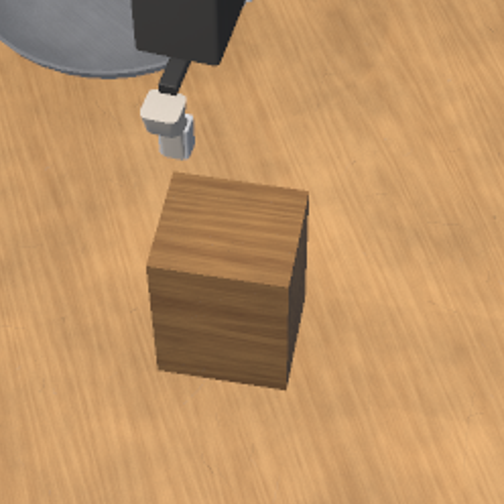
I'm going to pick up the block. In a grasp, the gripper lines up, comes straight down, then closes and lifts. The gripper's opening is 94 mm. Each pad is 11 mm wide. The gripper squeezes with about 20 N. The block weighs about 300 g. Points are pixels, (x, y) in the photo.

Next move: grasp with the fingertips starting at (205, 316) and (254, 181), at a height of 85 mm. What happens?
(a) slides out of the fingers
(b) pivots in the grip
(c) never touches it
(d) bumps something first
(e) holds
e
